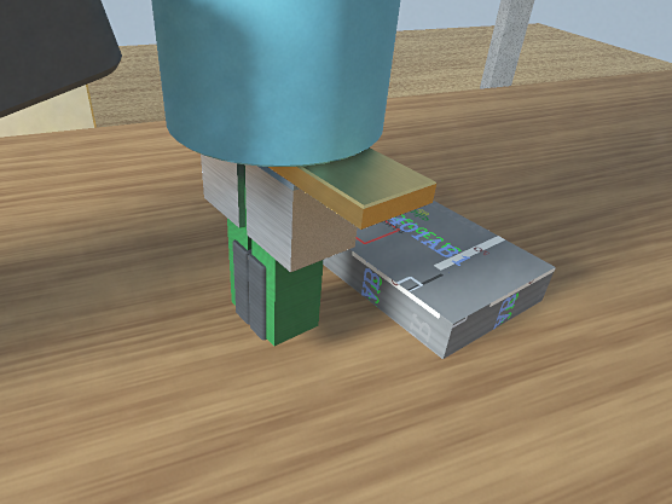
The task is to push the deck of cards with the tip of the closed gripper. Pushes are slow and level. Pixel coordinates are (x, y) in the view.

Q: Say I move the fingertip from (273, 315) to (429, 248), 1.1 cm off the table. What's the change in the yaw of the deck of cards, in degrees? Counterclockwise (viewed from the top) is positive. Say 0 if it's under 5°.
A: 0
